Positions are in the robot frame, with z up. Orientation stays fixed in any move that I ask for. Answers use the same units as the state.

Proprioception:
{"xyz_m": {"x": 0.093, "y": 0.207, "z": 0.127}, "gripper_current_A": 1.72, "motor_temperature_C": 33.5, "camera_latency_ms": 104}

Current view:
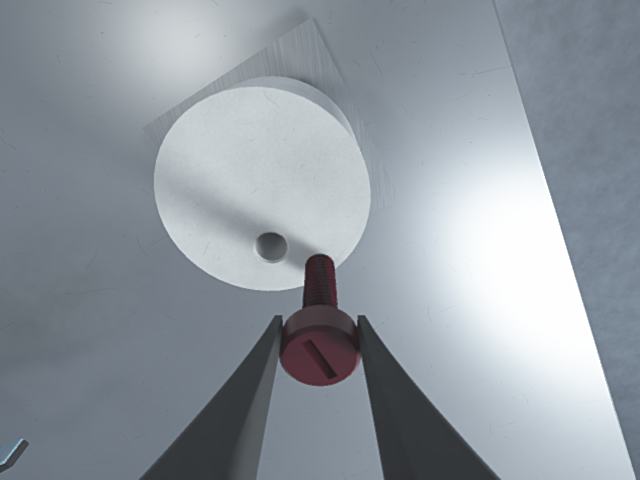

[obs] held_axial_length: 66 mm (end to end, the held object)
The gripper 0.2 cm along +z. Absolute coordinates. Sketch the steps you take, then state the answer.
Now at {"x": 0.093, "y": 0.207, "z": 0.127}
Move by {"x": 0.000, "y": 0.000, "z": 0.002}
x: 0.093 + 0.000 = 0.093
y: 0.207 + 0.000 = 0.207
z: 0.127 + 0.002 = 0.129
Final answer: {"x": 0.093, "y": 0.207, "z": 0.129}

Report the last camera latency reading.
104 ms

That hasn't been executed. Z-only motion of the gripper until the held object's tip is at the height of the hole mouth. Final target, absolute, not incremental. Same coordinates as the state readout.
{"x": 0.093, "y": 0.207, "z": 0.127}
